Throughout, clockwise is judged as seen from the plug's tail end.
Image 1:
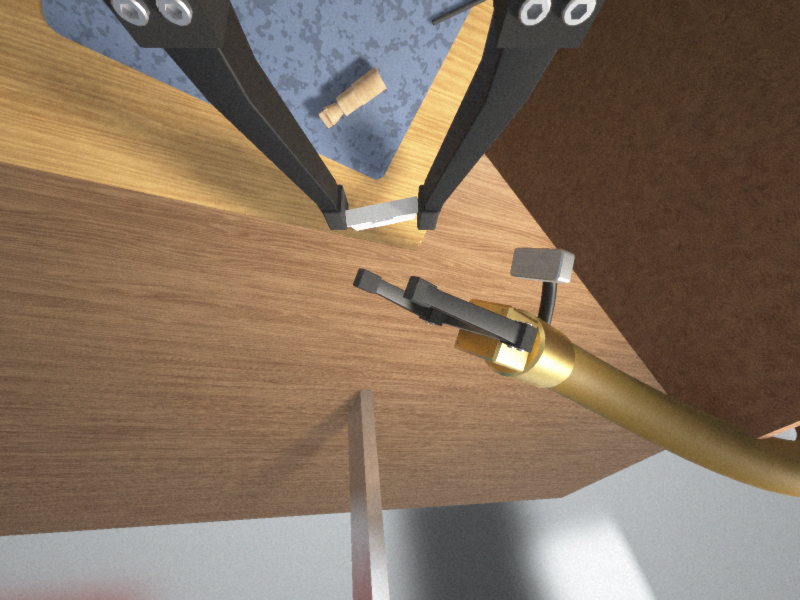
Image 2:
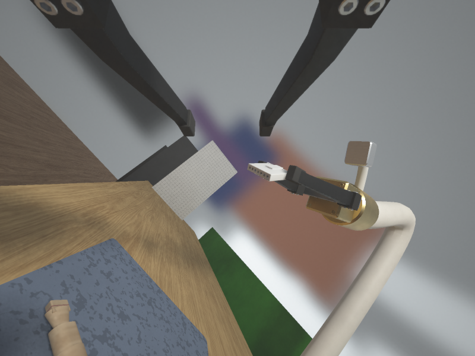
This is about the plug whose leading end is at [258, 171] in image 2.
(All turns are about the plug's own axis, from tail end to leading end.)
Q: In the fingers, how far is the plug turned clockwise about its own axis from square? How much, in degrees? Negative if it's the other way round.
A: -11

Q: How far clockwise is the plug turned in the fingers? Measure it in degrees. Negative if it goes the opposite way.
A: -11
